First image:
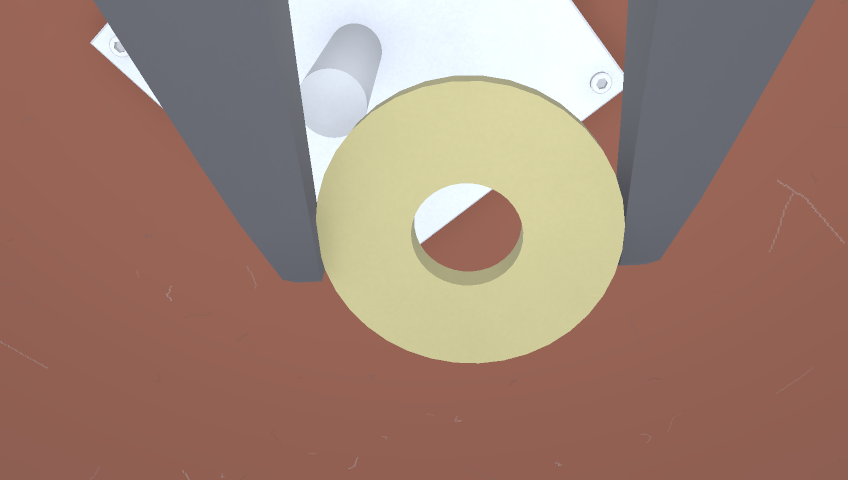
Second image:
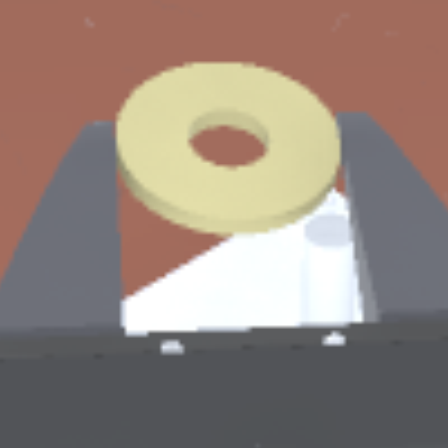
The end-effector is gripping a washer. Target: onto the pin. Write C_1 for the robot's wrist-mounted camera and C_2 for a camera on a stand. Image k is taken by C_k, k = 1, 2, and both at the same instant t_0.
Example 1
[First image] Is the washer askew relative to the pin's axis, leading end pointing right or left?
Right
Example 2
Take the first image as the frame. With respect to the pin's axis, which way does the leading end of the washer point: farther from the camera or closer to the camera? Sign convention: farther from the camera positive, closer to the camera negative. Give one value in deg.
4
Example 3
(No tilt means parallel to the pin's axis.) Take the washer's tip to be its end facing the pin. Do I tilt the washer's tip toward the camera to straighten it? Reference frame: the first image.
Yes.
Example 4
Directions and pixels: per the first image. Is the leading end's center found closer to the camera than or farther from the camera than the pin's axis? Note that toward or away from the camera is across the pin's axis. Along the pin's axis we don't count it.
Farther
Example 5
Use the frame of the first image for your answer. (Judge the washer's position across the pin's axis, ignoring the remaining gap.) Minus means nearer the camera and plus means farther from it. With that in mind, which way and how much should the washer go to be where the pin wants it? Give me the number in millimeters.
-18 mm
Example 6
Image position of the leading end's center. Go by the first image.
(467, 223)
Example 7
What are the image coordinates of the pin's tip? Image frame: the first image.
(331, 104)
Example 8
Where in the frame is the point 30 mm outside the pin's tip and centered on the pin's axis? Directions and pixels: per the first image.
(301, 171)
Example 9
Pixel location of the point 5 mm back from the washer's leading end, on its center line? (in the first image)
(466, 235)
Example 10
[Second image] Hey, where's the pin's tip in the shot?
(330, 230)
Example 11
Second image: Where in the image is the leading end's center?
(226, 154)
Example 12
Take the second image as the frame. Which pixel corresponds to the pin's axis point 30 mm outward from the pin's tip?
(333, 131)
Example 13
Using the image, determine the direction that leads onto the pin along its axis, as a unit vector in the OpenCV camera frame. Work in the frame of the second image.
[0.01, 0.81, 0.59]
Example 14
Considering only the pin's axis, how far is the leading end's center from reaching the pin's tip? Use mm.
6 mm
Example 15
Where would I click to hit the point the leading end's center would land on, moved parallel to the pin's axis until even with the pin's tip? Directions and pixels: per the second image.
(226, 174)
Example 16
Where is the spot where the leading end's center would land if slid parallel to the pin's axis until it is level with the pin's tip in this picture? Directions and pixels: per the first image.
(465, 208)
